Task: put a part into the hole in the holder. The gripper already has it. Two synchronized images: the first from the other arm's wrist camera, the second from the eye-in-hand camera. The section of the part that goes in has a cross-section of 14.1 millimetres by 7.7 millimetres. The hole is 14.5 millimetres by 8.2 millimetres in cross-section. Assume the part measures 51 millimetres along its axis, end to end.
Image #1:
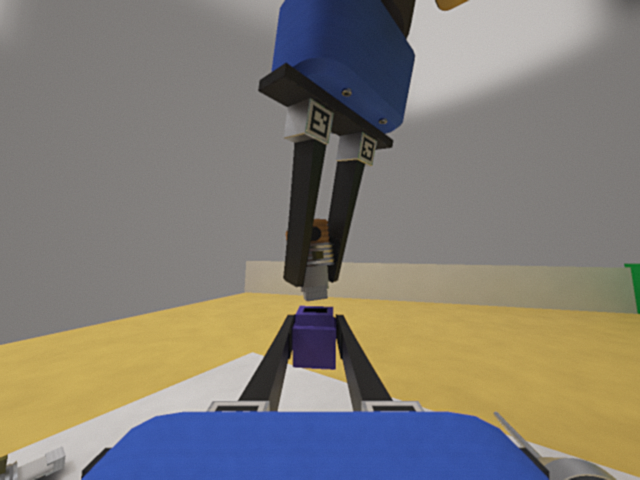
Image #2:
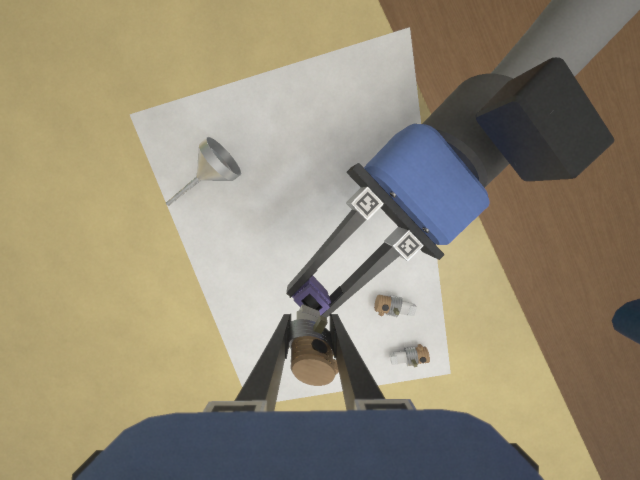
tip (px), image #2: (308, 311)
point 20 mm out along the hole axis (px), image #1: (315, 278)
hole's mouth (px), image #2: (311, 304)
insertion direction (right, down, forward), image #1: [0.00, 1.00, 0.01]
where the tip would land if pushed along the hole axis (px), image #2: (308, 307)
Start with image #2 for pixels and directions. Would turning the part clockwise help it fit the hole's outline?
Yes.
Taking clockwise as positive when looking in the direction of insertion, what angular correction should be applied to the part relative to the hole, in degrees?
22°
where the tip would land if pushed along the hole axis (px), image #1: (315, 308)
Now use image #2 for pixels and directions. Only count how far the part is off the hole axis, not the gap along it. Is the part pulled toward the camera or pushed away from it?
pushed
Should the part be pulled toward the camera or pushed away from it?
pulled
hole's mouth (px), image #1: (315, 310)
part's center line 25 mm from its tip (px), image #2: (310, 336)
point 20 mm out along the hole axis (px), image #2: (313, 318)
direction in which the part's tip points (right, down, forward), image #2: [-0.08, -0.27, 0.96]
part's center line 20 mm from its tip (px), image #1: (313, 267)
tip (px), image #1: (315, 299)
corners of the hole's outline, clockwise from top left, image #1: (304, 307), (327, 308), (326, 312), (302, 312)
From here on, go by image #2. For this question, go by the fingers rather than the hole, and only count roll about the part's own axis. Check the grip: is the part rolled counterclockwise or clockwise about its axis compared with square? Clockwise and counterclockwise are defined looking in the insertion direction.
clockwise
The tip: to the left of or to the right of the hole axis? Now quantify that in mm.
3.1 mm left
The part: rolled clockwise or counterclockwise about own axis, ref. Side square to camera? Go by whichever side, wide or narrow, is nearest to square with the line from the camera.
clockwise
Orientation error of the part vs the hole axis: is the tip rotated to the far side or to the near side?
near side
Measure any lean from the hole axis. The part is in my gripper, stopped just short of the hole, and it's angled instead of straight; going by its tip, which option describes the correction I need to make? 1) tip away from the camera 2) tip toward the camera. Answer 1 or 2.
1
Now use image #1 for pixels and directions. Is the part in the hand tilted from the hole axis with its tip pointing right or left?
right
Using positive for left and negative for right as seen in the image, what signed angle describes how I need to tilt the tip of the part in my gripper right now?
4°
